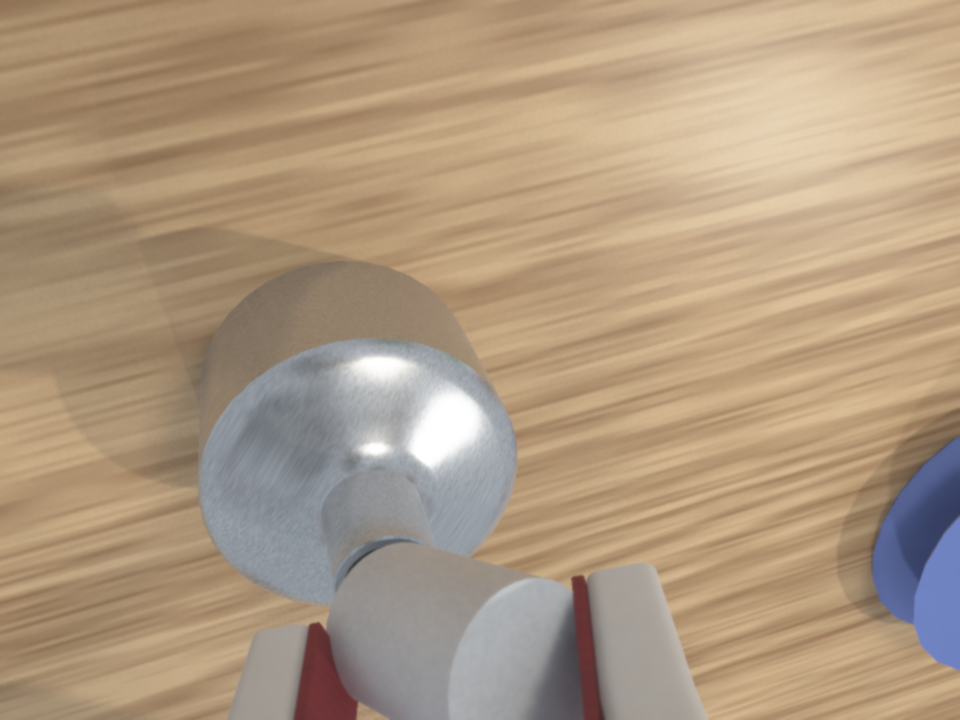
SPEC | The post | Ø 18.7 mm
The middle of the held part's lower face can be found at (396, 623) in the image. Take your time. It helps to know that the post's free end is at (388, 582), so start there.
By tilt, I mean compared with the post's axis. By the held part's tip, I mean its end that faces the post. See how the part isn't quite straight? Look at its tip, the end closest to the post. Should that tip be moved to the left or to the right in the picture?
Right
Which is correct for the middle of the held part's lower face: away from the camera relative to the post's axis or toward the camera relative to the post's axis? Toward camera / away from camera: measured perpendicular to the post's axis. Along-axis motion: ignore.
Toward
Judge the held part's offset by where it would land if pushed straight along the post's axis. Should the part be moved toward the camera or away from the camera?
away from the camera
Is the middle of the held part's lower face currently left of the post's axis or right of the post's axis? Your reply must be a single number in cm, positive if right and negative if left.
0.0
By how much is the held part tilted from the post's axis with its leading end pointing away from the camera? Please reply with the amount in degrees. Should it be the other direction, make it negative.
21
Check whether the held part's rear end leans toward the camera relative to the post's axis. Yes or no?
Yes
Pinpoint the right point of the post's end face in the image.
(442, 567)
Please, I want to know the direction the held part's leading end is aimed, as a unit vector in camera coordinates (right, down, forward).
[-0.61, 0.01, 0.79]
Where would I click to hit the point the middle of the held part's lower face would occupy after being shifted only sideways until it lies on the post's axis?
(402, 639)
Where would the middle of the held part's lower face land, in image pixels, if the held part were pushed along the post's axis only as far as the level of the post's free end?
(383, 567)
